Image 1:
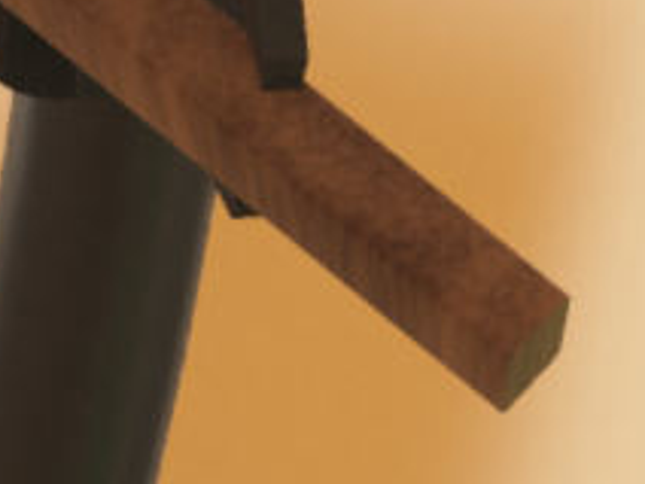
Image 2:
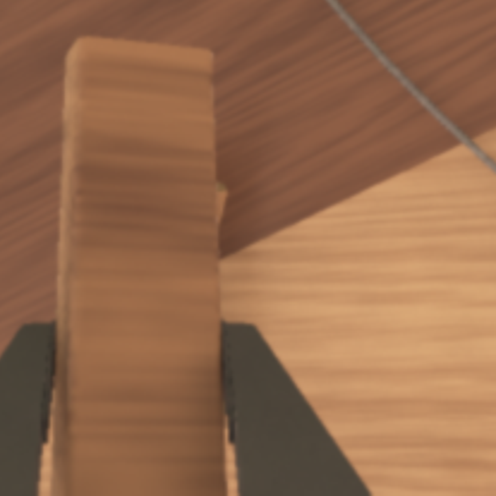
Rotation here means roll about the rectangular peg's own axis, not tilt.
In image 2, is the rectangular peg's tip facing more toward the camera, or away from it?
Away
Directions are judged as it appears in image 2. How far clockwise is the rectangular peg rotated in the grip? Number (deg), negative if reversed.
16
